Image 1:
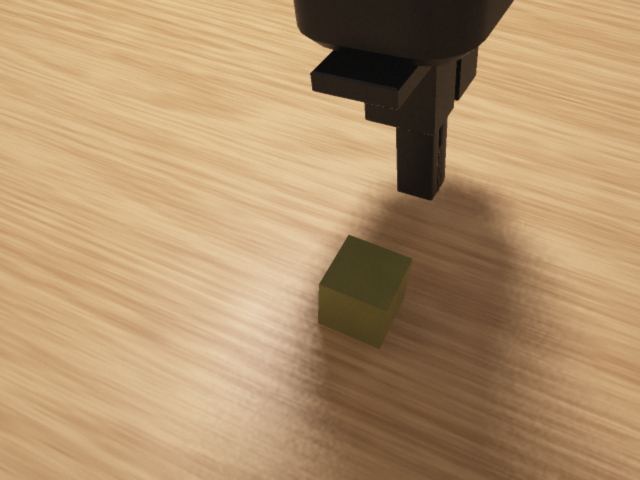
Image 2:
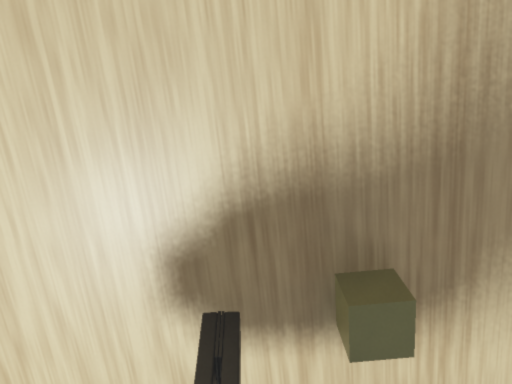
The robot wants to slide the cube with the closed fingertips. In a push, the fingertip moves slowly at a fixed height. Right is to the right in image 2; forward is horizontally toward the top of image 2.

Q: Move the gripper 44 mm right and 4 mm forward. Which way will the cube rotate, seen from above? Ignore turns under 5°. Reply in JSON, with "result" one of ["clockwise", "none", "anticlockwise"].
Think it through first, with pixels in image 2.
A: The push goes from (222, 325) to (350, 314).
In image 2, it goes mostly right.
The center of mass is at (372, 313).
The push's line passes through the center of mass.
Pushing right, through the center of mass, slides it with almost no turn.
Answer: {"result": "none"}
